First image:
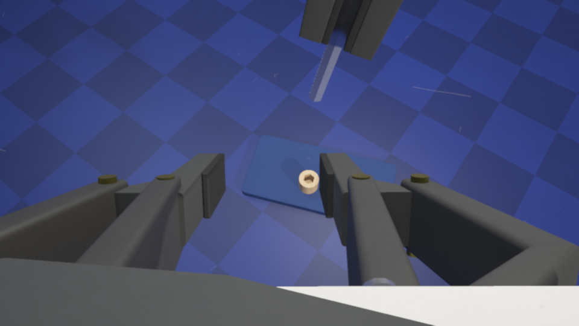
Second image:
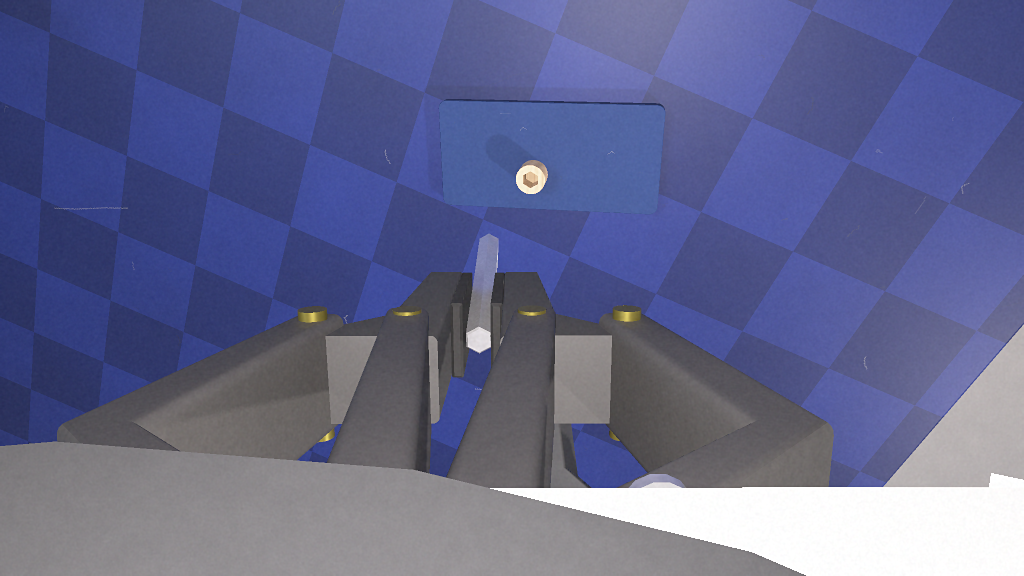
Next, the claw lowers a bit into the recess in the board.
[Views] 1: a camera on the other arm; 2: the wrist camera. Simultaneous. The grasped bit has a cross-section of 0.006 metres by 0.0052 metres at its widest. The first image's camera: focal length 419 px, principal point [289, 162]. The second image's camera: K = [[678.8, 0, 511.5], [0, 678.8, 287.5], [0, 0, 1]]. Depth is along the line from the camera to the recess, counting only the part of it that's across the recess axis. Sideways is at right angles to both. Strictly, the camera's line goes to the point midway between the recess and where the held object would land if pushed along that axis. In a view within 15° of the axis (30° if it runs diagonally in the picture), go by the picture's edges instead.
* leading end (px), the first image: [315, 96]
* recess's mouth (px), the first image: [308, 178]
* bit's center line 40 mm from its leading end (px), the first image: [342, 23]
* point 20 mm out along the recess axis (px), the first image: [310, 161]
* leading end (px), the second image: [489, 243]
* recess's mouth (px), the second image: [530, 179]
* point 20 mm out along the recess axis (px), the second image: [521, 195]
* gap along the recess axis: 71.3 mm
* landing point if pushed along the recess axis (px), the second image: [527, 176]
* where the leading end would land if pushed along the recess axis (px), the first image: [307, 176]
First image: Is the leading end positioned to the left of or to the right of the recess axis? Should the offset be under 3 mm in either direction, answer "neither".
neither
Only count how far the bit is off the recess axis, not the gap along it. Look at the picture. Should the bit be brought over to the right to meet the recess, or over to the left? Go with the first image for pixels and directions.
right
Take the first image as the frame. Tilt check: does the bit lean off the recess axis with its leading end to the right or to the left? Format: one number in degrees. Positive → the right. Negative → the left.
-10
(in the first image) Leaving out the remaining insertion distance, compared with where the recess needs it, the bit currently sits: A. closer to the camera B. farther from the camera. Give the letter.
B
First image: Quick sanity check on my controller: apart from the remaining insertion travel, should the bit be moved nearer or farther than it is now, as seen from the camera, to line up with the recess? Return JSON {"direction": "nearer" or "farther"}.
{"direction": "nearer"}
